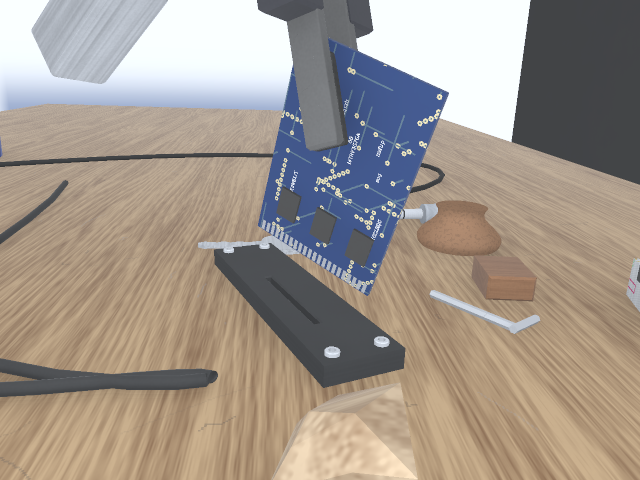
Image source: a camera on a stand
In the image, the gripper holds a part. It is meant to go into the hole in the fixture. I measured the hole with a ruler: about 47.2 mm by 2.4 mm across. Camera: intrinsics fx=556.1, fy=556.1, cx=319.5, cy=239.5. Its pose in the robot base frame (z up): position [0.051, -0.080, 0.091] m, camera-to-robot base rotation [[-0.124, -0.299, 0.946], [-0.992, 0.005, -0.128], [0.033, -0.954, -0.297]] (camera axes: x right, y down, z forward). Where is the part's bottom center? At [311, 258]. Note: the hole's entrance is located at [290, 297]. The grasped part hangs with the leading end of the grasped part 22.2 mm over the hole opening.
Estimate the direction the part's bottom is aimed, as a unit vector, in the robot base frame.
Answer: [0.33, 0.17, -0.93]
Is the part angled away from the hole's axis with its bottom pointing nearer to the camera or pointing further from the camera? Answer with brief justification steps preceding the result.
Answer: If it were straight, the part would be seen about 71° from end-on
It's seen about 53° from end-on
Its top leans 71 - 53 = 18° nearer to the camera, so its bottom points further from the camera
Answer: Further
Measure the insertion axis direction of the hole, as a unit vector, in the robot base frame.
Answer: [0.00, 0.00, -1.00]
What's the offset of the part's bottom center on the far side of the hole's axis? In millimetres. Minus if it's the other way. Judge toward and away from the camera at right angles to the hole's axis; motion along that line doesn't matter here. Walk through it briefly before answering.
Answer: Bottom at [311, 258], hole at [290, 297]
Gap along the axis ≈ 22.2 mm
Pushed straight in, it lands at [309, 319]
Its miss has a component of 21.5 px nearer to the camera
Scale that way ≈ 1.14 px/mm
Offset = 21.5 / 1.14 = 18.9 mm
Answer: -18.9
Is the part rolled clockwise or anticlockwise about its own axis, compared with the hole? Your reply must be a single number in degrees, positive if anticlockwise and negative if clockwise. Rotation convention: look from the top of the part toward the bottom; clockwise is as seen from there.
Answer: 31
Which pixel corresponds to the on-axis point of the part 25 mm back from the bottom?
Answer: [329, 196]
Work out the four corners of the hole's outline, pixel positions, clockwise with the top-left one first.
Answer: [265, 276], [271, 276], [321, 322], [314, 323]
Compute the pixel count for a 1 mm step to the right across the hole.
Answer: 2.6
